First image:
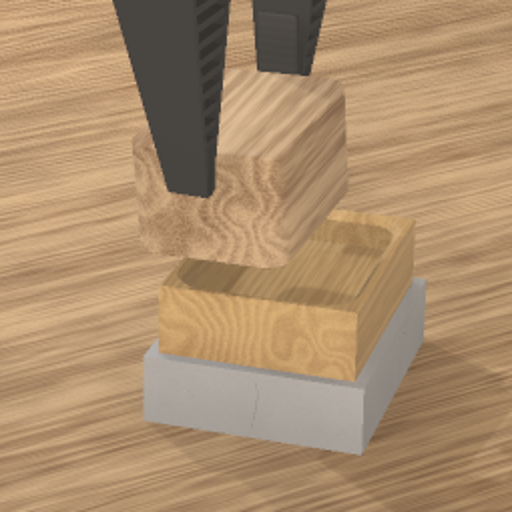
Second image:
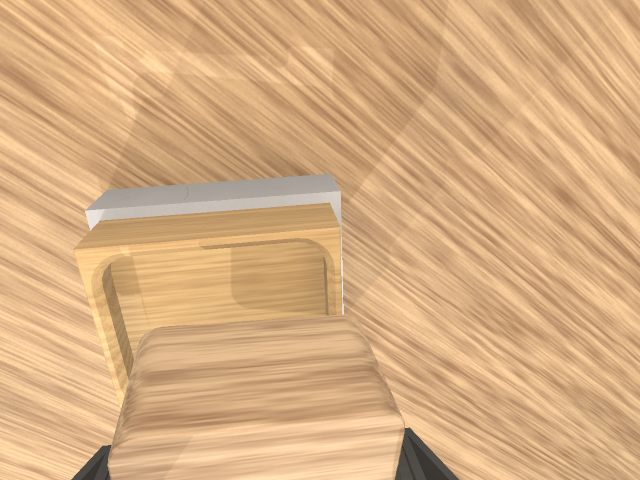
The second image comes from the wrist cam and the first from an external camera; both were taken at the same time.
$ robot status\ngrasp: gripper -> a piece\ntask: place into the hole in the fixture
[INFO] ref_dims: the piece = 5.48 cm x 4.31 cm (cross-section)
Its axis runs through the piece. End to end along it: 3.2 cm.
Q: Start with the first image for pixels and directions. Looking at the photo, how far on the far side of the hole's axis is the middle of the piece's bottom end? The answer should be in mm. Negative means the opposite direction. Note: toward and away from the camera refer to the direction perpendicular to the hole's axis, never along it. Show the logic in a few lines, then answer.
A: The first image: leading end at (246, 217), hole at (291, 251)
The second image: leading end at (256, 386), hole at (224, 329)
Let g be the gap along the axis, d the offset away from the first image's camera, and s the offset to the right in the first image
s ≈ -12.4 mm
In the first image it looks 9.1 mm out along the axis: 0.91 g + 0.41 d = 9.1
In the second image it looks 10.2 mm across the axis (right is positive): -0.87 d - 0.5 s = 10.2
Solving: g = 12.1 mm, d = -4.6 mm
So: -4.6
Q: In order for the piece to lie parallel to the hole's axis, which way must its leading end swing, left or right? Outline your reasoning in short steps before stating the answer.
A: Leading end at (246, 217)
30 mm back along its center line: (240, 117)
If it were straight, that would be at (247, 114)
The difference has a component of 7.4 px left
At about 3.73 px/mm, that's 7.4 / 3.73 = 2.0 mm
Its tail end leans asin(2.0 / 30) = 4° that way, so its leading end points right
So: Left
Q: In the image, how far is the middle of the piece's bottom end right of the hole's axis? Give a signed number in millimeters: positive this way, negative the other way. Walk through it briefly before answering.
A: Leading end at (246, 217), hole at (291, 251)
Gap along the axis ≈ 12.1 mm
Pushed straight in, it lands at (246, 257)
Its miss has a component of 44.8 px left
Scale that way ≈ 3.61 px/mm
Offset = 44.8 / 3.61 = 12.4 mm
So: -12.4
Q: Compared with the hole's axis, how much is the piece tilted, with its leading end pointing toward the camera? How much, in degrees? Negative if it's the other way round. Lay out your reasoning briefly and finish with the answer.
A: If it were straight, the piece would be seen about 67° from end-on
It's seen about 64° from end-on
Its tail end leans 67 - 64 = 3° toward the camera, so its leading end points away from the camera
So: -3
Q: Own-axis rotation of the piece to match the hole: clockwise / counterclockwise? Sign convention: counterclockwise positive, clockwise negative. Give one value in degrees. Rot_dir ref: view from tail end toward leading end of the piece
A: 5
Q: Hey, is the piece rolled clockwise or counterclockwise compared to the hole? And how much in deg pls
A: Clockwise, 5°
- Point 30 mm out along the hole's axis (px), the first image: (293, 151)
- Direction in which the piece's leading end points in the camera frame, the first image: [0.08, 0.89, 0.45]
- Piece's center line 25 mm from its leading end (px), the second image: (263, 471)
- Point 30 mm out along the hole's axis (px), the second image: (213, 410)
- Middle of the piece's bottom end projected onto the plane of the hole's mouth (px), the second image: (256, 357)
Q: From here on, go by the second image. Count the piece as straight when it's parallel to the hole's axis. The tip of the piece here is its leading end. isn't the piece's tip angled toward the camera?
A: yes
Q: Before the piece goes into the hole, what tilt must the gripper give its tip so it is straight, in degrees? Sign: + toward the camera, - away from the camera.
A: -2°
